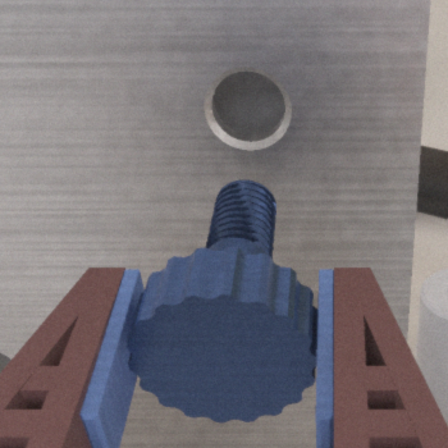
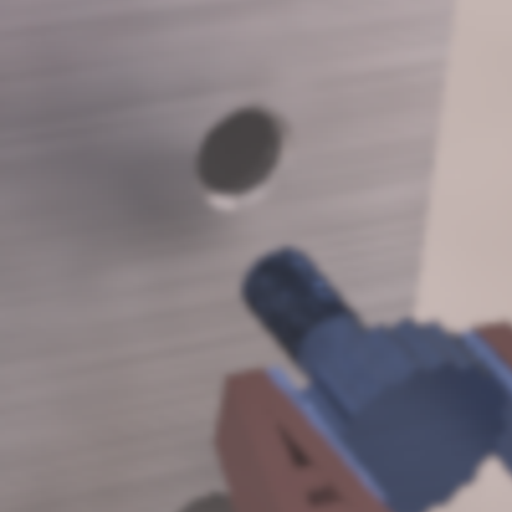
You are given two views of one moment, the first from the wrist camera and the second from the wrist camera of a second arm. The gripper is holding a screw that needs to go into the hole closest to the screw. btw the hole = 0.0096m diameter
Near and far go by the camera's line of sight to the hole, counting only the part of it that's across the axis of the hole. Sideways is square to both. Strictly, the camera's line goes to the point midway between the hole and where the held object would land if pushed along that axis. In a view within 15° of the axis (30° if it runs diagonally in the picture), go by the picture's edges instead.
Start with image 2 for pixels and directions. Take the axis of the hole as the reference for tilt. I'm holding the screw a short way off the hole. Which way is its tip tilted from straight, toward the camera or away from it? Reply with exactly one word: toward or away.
toward
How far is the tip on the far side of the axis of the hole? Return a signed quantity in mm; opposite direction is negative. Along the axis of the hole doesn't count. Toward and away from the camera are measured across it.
6.4
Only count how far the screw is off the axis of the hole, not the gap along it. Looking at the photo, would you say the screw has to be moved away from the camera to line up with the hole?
No
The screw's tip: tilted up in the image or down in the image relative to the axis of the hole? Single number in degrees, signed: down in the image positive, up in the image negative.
-6
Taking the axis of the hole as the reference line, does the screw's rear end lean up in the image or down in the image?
down
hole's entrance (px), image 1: (248, 109)
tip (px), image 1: (246, 203)
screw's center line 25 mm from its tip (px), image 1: (225, 347)
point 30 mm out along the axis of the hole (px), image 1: (220, 225)
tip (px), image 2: (274, 277)
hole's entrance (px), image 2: (244, 157)
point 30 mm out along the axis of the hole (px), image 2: (405, 295)
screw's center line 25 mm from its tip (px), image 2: (403, 432)
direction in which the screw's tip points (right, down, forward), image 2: [-0.37, -0.56, 0.74]
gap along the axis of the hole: 8.0 mm
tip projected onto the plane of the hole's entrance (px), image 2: (234, 242)
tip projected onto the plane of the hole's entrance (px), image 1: (251, 176)
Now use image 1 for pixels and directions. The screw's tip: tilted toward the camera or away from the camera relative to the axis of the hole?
toward
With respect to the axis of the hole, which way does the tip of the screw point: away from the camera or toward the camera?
toward
